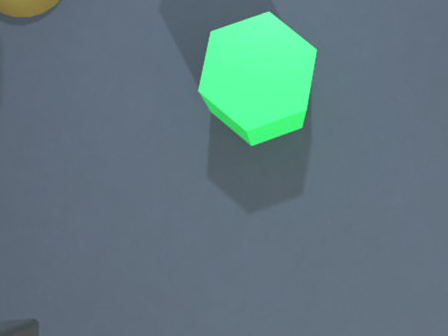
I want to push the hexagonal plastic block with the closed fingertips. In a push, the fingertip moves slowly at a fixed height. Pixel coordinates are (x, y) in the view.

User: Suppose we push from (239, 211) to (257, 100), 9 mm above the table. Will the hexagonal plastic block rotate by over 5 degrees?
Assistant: No
